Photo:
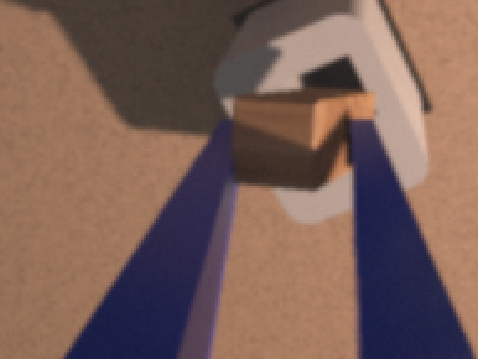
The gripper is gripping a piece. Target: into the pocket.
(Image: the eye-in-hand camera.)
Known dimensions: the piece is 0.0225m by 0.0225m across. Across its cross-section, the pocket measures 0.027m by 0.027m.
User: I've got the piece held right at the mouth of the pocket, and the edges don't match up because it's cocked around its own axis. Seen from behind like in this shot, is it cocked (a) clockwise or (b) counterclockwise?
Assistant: a
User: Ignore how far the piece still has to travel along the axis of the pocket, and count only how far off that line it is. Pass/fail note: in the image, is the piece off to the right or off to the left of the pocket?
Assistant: Off to the right
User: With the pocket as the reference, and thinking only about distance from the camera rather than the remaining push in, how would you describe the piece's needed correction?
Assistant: Further from the camera
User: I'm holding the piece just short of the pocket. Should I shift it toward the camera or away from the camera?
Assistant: I should shift it away from the camera.
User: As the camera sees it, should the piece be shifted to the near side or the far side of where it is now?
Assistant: the far side
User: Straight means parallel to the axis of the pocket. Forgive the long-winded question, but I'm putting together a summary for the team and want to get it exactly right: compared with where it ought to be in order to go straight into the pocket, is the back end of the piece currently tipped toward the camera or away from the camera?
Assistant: Toward
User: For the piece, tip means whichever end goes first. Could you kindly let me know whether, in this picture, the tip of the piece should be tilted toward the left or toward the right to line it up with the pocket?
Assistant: The tip should be tilted toward the left.
